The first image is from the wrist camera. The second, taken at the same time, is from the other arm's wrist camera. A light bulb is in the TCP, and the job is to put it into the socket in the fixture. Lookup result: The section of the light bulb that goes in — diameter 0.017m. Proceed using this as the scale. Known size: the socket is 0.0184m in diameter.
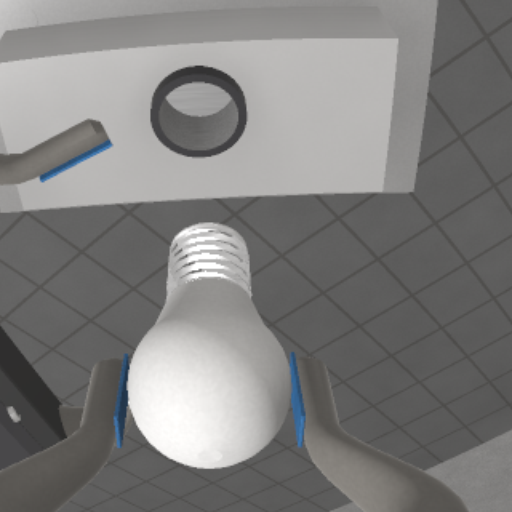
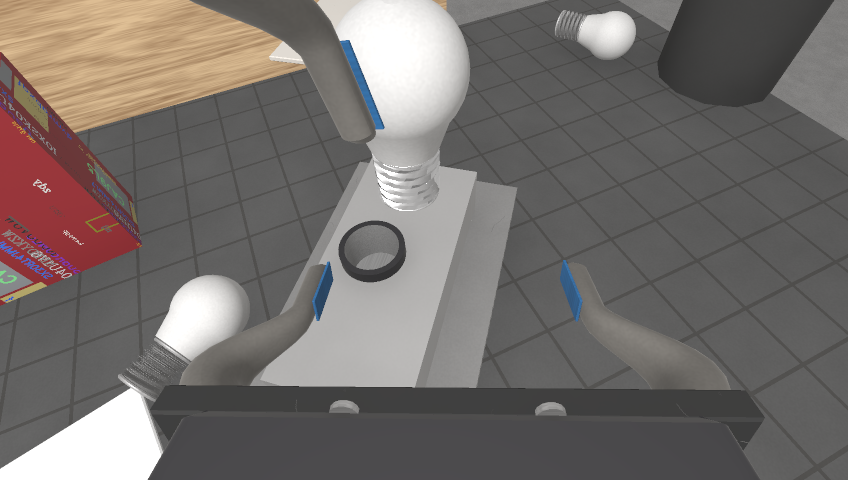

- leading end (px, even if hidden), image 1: [208, 250]
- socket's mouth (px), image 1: [198, 117]
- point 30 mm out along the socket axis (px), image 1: [198, 191]
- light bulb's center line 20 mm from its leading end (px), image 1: [209, 321]
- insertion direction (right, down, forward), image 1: [0.03, -0.72, 0.69]
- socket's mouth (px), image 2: [371, 246]
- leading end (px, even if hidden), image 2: [409, 190]
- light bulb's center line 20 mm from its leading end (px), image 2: [404, 131]
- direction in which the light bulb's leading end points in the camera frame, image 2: [0.03, 0.59, 0.81]
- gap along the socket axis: 30.2 mm
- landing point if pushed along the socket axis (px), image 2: [416, 252]
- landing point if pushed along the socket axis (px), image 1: [207, 171]

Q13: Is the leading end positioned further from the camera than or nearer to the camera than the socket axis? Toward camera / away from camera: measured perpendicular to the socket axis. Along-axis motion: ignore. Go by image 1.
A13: further

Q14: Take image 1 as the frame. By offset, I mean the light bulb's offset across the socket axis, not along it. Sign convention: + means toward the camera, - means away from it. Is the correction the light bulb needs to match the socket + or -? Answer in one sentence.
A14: The correction is +.

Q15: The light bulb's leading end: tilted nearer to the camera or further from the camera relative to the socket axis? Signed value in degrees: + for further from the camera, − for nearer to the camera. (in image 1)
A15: -1
